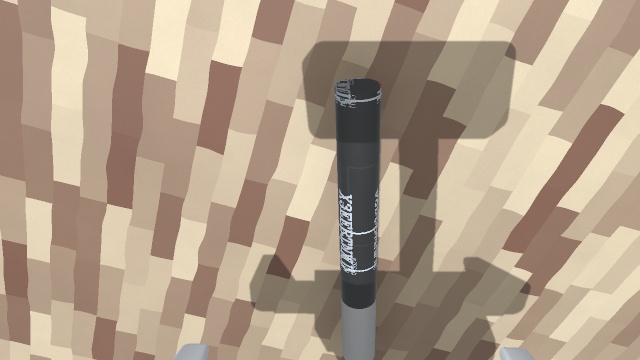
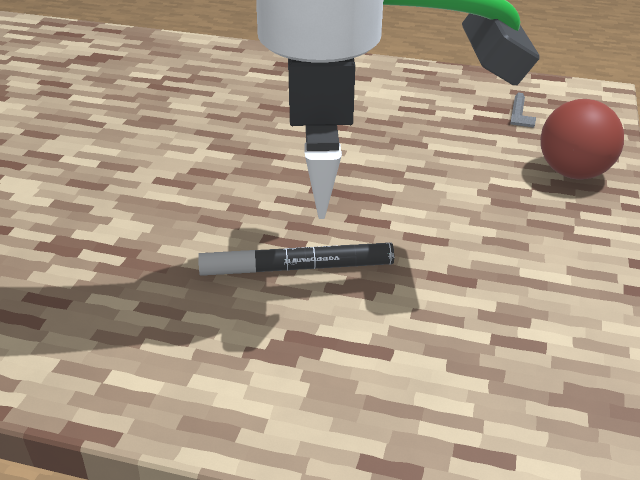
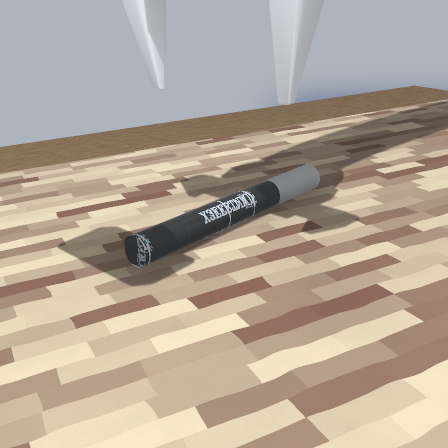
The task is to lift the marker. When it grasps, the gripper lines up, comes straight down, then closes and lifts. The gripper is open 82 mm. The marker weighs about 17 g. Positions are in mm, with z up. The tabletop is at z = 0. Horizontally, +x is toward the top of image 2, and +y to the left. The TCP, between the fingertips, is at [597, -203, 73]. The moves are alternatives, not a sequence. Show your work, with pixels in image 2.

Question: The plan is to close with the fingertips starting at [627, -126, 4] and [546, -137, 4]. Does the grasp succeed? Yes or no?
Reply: Open fingertips: [217, 232] and [220, 303]
Their height above the table: 4 mm
Way in: clear.
The fingers overlap it by 12 mm from their tips.
Width at the pads: 15 mm
Once gripped, the pads press on it head-on.
Weight: about 17 g
Center of mass: [296, 258], 56 mm horizontally from the middle of where it's gripped
The pads can hold that.
Answer: Yes

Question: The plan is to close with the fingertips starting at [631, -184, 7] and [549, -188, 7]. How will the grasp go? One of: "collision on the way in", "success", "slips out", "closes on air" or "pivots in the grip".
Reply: Open fingertips: [293, 227] and [295, 298]
Their height above the table: 7 mm
Way in: clear.
The fingers overlap it by 10 mm from their tips.
Width at the pads: 15 mm
Once gripped, the pads press on it head-on.
Weight: about 17 g
Center of mass: [296, 258], 1 mm horizontally from the middle of where it's gripped
The pads can hold that.
Answer: success

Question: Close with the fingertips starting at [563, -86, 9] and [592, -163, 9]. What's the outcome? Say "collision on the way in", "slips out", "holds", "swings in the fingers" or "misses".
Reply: Open fingertips: [149, 281] and [262, 256]
Their height above the table: 9 mm
Way in: a finger hits the marker at [263, 250].
Answer: collision on the way in

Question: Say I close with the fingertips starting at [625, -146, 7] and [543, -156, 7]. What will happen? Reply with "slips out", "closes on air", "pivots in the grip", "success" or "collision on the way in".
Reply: Open fingertips: [242, 230] and [247, 302]
Their height above the table: 7 mm
Way in: clear.
The fingers overlap it by 9 mm from their tips.
Width at the pads: 15 mm
Once gripped, the pads press on it head-on.
Weight: about 17 g
Center of mass: [296, 258], 37 mm horizontally from the middle of where it's gripped
The pads can hold that.
Answer: success

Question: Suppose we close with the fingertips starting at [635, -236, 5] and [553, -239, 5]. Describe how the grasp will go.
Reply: Open fingertips: [360, 225] and [370, 296]
Their height above the table: 5 mm
Way in: clear.
The fingers overlap it by 11 mm from their tips.
Width at the pads: 15 mm
Once gripped, the pads press on it head-on.
Weight: about 17 g
Center of mass: [296, 258], 50 mm horizontally from the middle of where it's gripped
The pads can hold that.
Answer: It's held firmly, and lifts cleanly.

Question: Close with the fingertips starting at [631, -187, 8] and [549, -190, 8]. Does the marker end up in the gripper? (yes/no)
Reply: Open fingertips: [296, 225] and [298, 296]
Their height above the table: 8 mm
Way in: clear.
The fingers overlap it by 8 mm from their tips.
Width at the pads: 15 mm
Once gripped, the pads press on it head-on.
Weight: about 17 g
Center of mass: [296, 258], 1 mm horizontally from the middle of where it's gripped
The pads can hold that.
Answer: yes
